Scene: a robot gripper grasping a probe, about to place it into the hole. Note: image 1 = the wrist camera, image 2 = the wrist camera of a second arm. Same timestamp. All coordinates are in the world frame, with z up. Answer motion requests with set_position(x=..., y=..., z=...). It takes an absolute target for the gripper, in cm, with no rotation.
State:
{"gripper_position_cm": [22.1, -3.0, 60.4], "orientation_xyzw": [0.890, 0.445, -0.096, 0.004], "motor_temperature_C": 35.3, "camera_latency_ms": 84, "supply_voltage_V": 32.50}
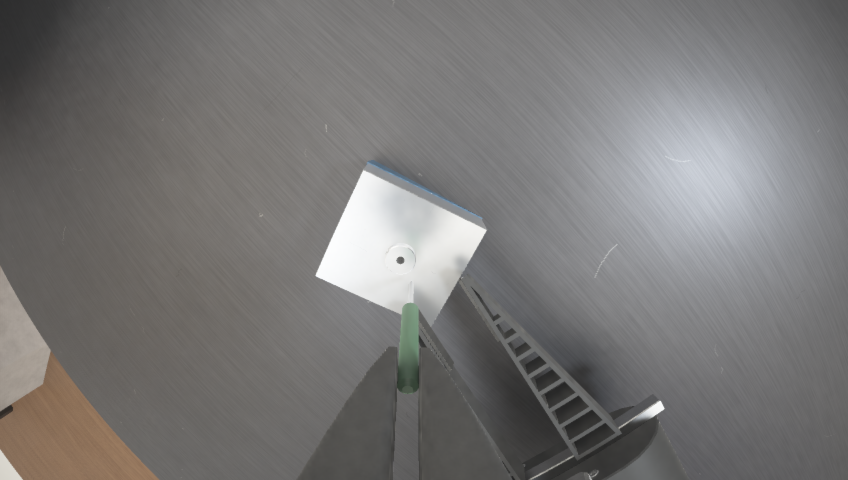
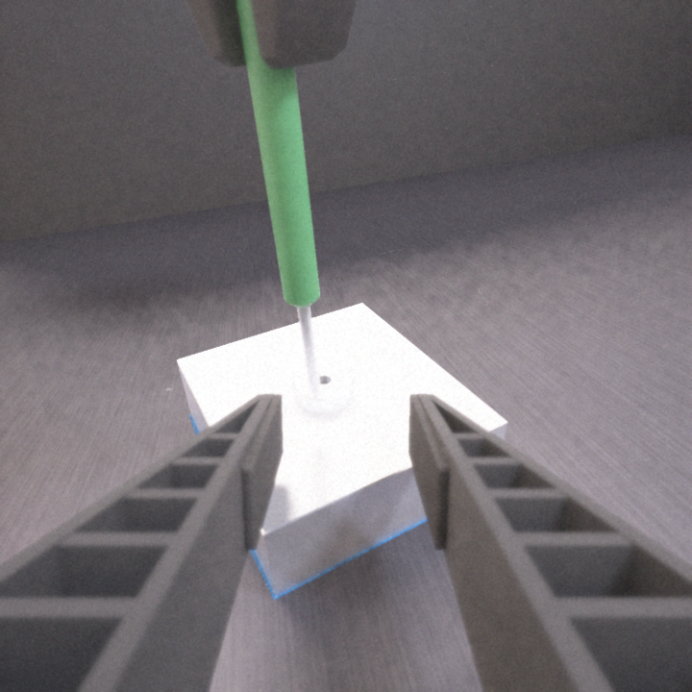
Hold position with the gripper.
set_position(x=22.1, y=-3.0, z=60.4)
